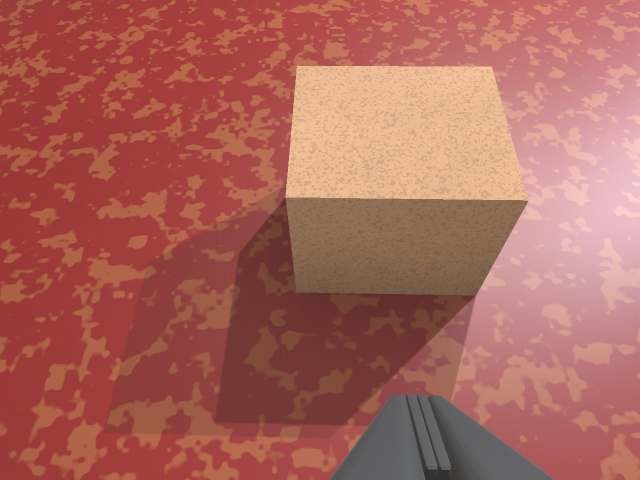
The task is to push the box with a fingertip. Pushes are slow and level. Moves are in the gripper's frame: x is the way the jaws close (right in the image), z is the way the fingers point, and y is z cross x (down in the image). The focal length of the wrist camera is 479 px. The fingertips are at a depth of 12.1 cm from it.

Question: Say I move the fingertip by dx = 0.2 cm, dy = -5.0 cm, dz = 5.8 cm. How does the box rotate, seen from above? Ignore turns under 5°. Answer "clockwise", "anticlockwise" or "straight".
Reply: straight

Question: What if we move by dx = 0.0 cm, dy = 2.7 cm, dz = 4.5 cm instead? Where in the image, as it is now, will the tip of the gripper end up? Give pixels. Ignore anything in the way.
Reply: [389, 410]
